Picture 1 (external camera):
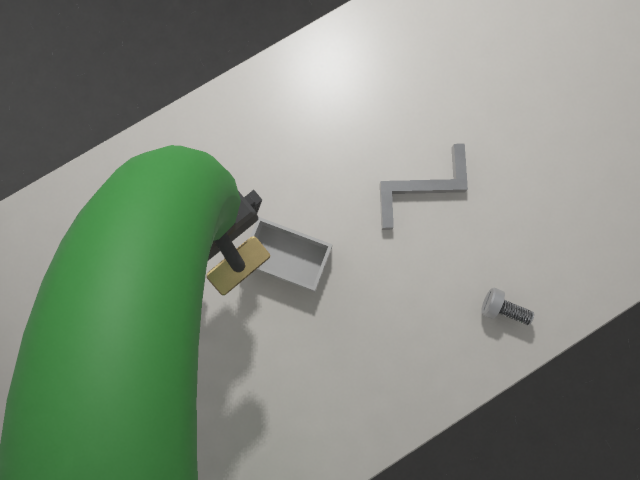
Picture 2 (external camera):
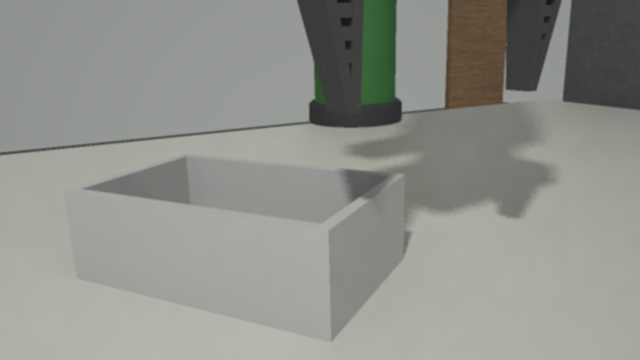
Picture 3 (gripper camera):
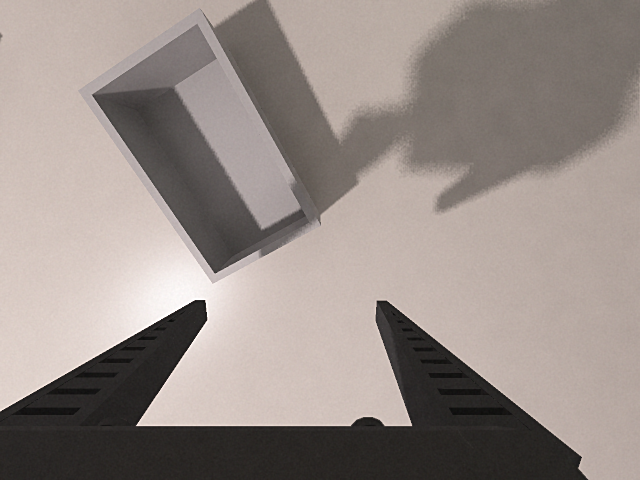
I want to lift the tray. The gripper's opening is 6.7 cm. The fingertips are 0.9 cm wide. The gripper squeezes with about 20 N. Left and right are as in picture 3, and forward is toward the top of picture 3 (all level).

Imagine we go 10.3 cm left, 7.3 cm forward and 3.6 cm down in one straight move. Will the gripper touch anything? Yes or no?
No
